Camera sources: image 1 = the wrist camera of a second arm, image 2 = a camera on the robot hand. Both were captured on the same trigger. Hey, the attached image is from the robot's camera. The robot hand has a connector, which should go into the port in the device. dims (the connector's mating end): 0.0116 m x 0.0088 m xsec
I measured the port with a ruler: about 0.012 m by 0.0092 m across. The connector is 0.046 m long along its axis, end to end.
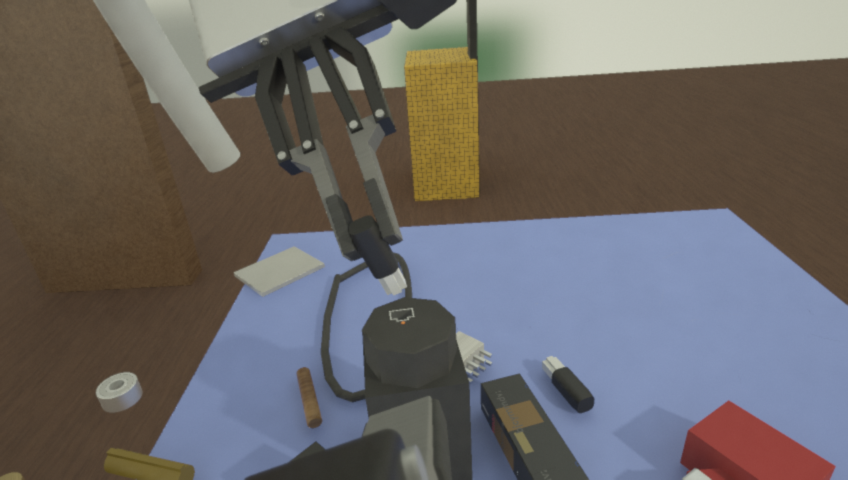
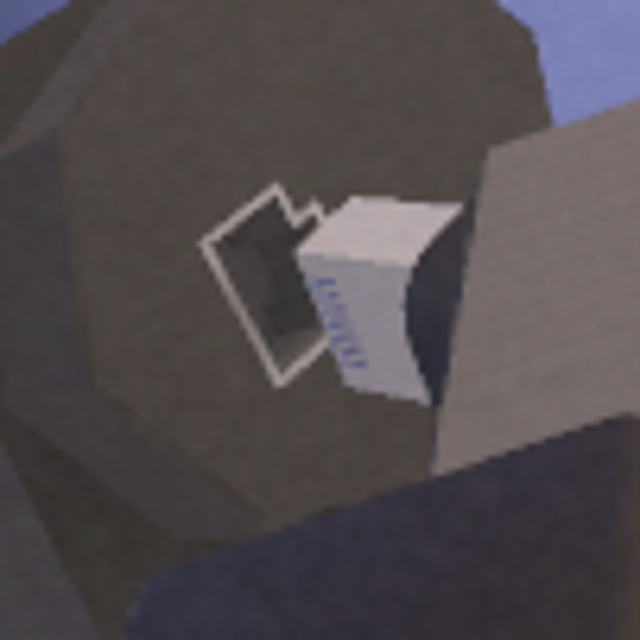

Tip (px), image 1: (396, 287)
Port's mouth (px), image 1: (401, 313)
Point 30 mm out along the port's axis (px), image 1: (396, 268)
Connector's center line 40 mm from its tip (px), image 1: (366, 234)
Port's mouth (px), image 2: (277, 282)
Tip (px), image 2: (347, 290)
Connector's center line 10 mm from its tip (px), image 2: (434, 302)
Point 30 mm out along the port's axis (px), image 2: (433, 237)
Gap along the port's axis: 16.6 mm
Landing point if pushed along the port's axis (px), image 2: (267, 311)
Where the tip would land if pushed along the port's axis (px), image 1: (399, 312)
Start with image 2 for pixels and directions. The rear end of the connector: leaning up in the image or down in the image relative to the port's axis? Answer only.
Down
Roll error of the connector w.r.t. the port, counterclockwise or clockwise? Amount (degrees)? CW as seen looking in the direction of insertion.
Counterclockwise, 1 degree
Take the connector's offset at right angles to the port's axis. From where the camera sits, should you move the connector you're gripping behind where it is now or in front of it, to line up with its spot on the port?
Behind
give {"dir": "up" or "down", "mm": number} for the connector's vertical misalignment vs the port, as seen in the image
{"dir": "down", "mm": 1.9}
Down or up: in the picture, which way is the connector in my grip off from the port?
down
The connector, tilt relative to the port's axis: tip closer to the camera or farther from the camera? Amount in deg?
Closer, 14 degrees
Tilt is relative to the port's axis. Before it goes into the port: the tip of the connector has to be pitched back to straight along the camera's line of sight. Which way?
Away from the lens
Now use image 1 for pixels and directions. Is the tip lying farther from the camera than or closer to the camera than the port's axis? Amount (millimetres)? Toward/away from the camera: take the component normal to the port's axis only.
Farther, 1.9 mm
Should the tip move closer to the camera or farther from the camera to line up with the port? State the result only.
Closer
